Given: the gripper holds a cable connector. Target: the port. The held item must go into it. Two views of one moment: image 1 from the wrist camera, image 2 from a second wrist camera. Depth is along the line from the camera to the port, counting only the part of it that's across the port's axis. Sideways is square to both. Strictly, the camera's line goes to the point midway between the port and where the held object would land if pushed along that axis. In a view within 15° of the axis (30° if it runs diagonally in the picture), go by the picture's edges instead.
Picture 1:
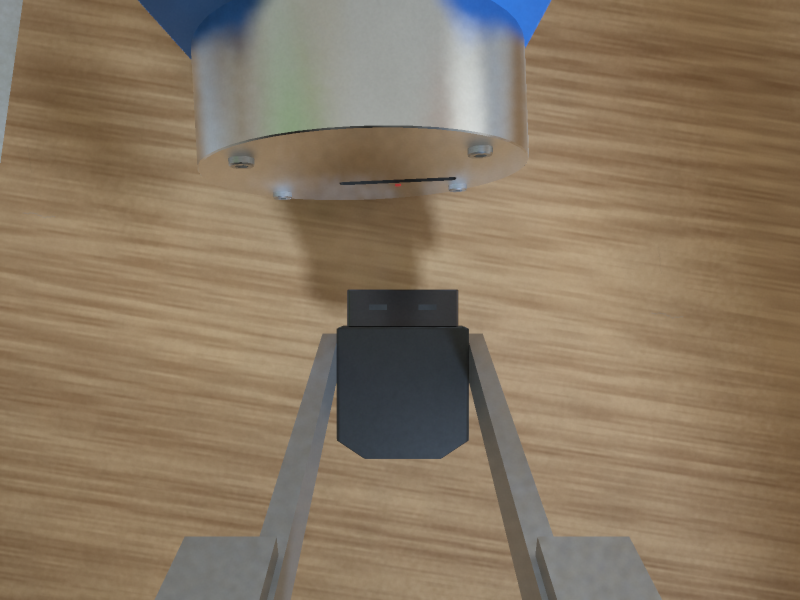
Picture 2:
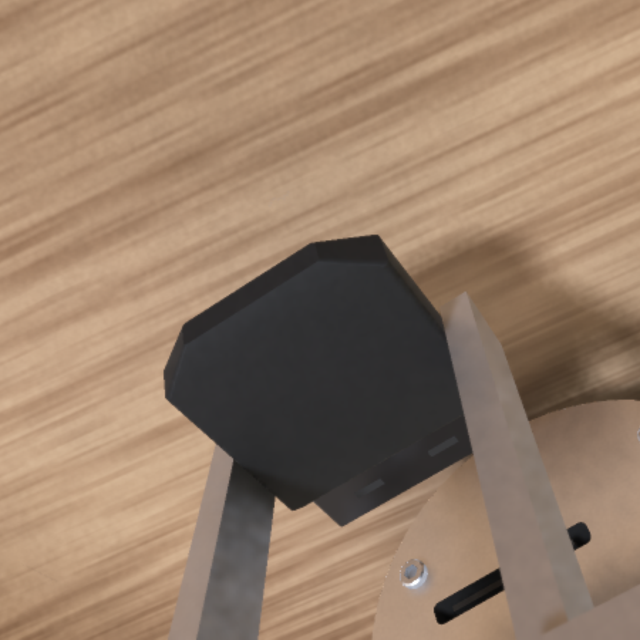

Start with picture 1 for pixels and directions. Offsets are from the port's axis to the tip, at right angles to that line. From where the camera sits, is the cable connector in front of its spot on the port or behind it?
behind
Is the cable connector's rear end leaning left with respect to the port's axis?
yes
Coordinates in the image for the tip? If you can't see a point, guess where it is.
(402, 289)
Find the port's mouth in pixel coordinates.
(398, 181)
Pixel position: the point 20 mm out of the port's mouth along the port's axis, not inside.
(400, 246)
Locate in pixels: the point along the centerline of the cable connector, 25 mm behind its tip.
(402, 368)
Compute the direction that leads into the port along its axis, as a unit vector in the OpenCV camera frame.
[-0.05, -1.00, -0.03]
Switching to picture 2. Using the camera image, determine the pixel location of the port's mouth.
(510, 573)
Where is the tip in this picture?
(417, 474)
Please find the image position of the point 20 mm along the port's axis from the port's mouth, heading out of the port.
(460, 527)
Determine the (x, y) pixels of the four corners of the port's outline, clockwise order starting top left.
(432, 605), (583, 519), (593, 540), (438, 627)
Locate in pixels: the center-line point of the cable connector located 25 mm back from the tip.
(345, 397)
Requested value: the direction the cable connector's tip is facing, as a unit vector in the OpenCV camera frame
[0.52, 0.61, 0.59]
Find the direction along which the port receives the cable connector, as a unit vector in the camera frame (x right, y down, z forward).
[0.56, 0.59, 0.59]
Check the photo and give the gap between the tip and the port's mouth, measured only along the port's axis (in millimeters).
33.1
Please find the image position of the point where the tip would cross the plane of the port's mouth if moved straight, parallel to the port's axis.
(503, 555)
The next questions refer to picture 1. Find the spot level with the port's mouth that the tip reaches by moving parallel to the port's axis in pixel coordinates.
(397, 183)
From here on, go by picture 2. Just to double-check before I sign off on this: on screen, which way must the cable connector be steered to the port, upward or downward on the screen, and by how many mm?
Downward, 1.7 mm
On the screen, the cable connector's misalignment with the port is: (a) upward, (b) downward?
(a) upward
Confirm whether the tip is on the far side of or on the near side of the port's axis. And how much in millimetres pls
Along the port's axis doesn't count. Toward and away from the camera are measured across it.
4.2 mm to the far side
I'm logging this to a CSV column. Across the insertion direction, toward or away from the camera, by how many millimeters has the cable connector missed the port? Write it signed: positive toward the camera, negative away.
-4.2
